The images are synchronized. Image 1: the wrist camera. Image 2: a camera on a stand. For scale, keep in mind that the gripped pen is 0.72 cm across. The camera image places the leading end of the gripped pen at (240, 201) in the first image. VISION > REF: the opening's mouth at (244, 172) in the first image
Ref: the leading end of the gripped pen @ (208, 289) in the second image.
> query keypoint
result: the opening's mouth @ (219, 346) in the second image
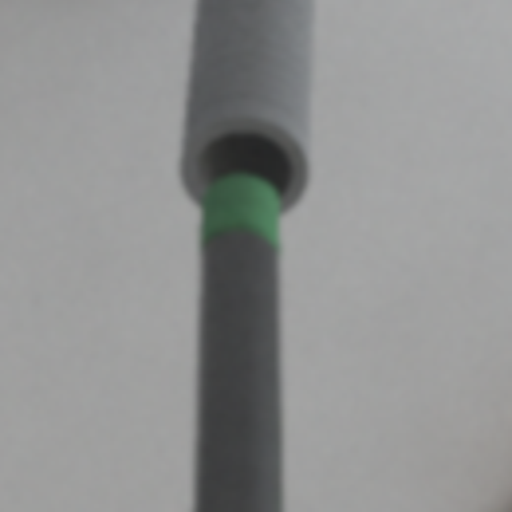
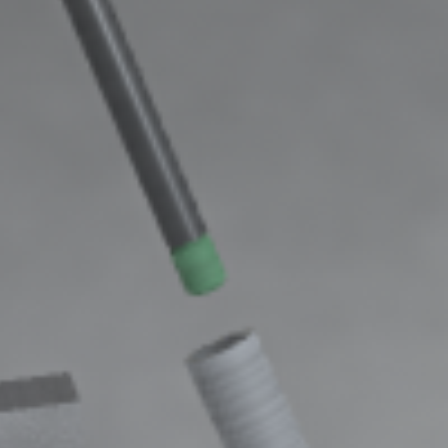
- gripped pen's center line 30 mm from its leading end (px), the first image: (238, 427)
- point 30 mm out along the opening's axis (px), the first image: (230, 385)
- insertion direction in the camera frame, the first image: [0.04, -0.74, 0.67]
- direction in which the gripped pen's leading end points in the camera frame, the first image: [0.00, -0.73, 0.68]
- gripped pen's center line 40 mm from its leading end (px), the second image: (112, 63)
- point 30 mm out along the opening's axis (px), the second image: (141, 179)
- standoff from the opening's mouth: 9 mm
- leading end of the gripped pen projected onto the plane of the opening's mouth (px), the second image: (231, 338)
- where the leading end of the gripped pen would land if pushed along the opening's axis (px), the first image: (244, 143)
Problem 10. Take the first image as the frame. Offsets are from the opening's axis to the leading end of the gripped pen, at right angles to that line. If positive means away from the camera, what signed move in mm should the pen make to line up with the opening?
+3 mm
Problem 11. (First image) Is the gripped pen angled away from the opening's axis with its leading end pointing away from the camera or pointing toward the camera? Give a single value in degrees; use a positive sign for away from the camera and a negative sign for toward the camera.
1
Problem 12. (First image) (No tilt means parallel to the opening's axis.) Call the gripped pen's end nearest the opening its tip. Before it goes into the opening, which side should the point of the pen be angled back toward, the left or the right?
It should be angled back toward the right.
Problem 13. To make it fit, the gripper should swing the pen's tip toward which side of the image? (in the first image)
Right
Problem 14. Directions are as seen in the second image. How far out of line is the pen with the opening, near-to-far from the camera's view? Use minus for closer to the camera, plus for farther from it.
+2 mm
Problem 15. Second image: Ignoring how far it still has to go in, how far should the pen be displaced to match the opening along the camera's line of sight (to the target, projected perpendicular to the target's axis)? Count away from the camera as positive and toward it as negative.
-2 mm
